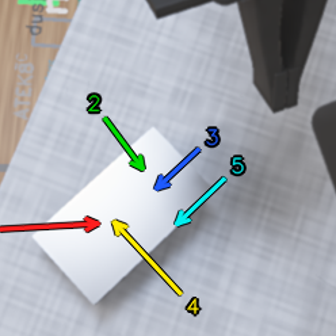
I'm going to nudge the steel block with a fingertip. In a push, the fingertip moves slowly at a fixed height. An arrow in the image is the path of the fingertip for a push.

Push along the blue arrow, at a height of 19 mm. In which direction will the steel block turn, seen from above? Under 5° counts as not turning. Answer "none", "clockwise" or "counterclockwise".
none
